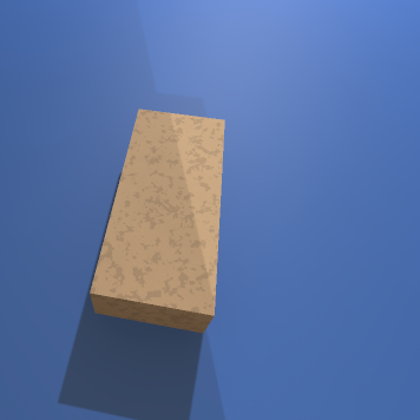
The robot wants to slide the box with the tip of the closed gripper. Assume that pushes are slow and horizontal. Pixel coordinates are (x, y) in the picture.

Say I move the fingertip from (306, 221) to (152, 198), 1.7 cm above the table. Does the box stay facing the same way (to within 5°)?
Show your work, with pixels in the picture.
In the picture, it goes mostly left.
The center of mass is at (166, 206). Projected to the push's height, it's at (167, 200).
The push's line passes through the center of mass.
Pushing left, through the center of mass, slides it with almost no turn.
Answer: Yes.
